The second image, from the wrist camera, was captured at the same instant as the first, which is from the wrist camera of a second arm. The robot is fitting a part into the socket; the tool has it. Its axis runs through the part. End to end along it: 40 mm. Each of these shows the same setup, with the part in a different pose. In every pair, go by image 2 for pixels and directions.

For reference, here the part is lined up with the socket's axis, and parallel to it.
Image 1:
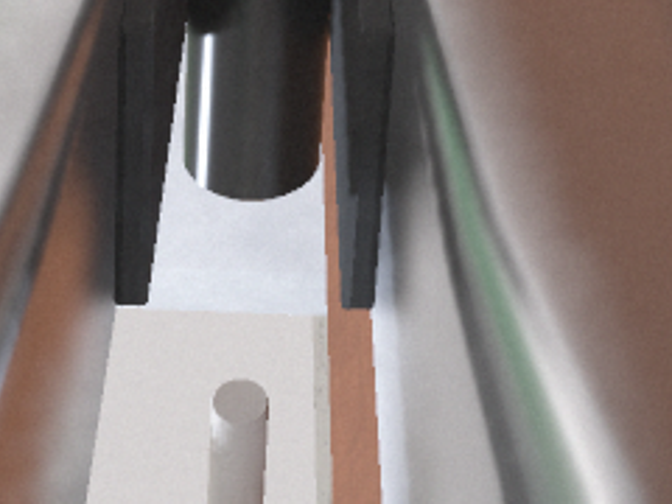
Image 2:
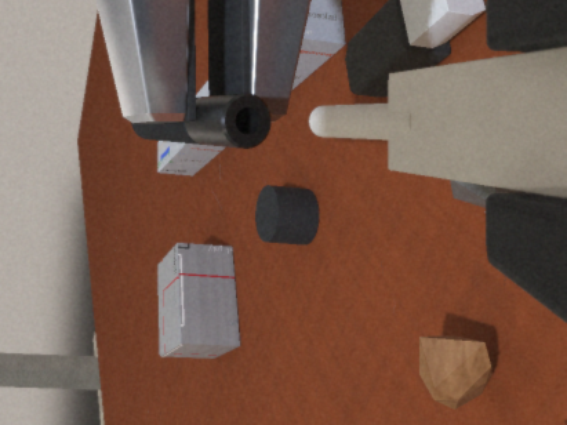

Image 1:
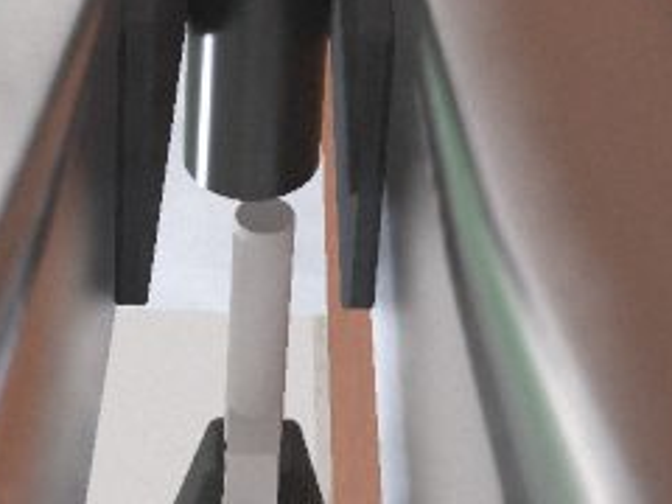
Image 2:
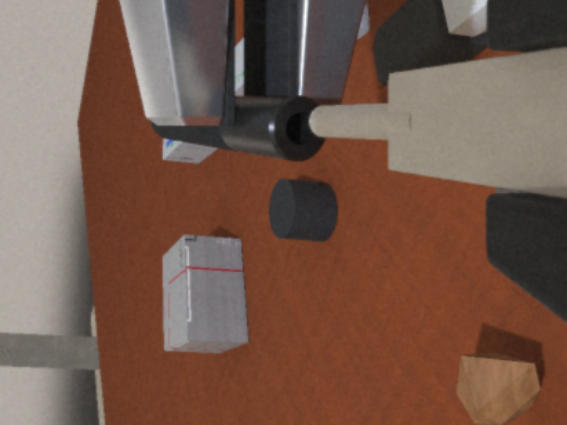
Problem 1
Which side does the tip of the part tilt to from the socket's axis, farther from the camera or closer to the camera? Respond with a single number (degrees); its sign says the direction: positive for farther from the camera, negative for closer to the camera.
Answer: 0
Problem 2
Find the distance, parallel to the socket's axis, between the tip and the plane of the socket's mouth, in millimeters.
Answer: 3 mm

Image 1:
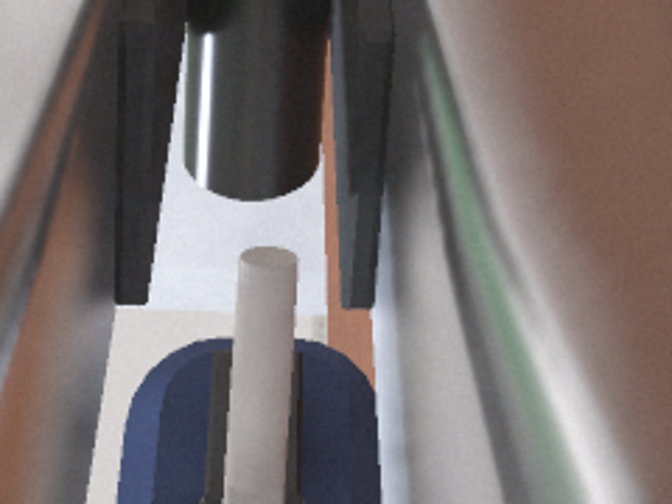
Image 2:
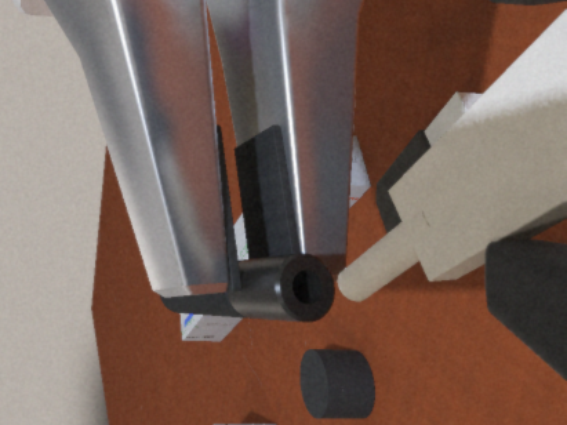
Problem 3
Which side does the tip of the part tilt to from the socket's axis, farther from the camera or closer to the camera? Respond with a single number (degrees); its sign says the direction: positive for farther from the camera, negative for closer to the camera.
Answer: 2
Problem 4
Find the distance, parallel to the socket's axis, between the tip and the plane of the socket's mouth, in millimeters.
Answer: 7 mm

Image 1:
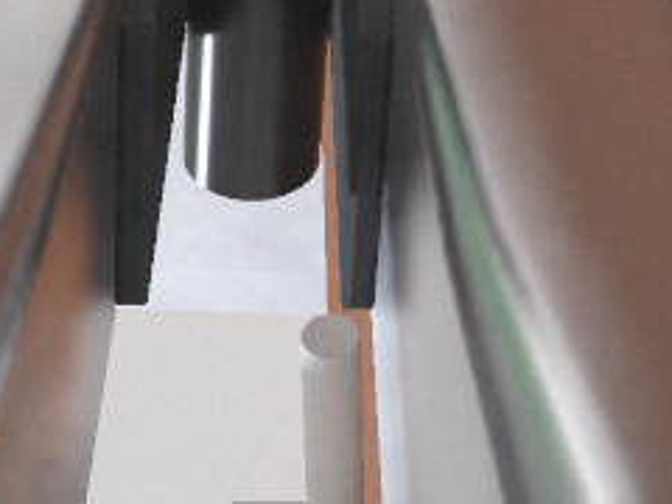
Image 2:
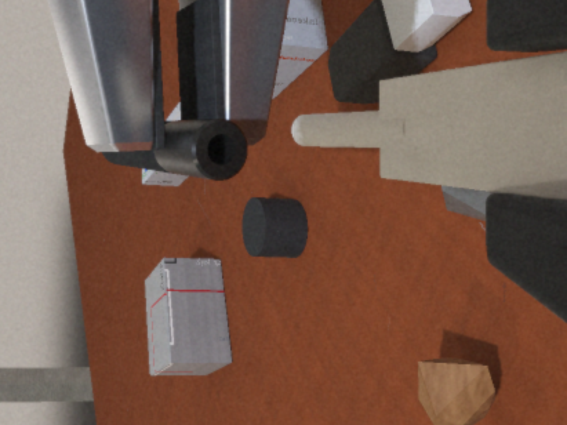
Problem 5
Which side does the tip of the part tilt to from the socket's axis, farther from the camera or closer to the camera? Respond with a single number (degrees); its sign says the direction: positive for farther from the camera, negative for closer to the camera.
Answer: -5
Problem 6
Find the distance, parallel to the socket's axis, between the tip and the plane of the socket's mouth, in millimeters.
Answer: 11 mm

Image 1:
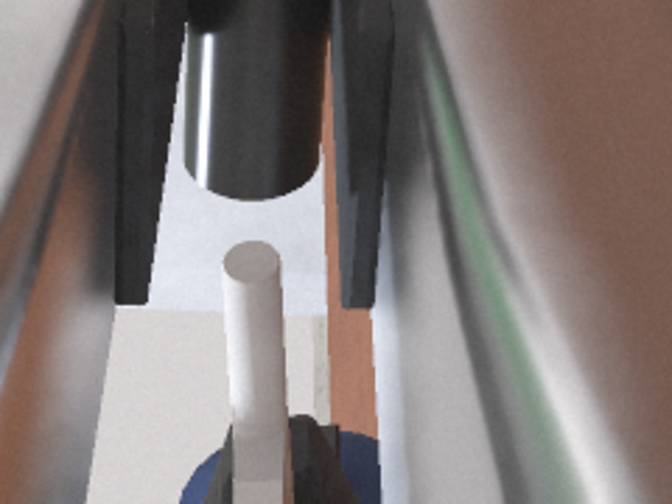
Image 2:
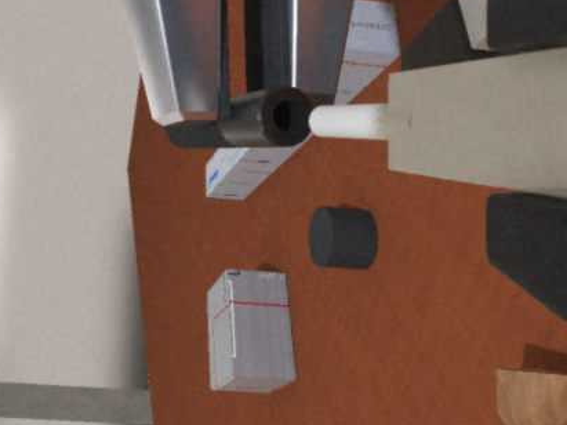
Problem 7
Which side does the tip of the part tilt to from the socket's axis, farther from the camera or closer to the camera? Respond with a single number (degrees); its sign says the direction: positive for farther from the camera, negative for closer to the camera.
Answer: -4
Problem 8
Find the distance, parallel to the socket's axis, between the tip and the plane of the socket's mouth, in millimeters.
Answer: 8 mm
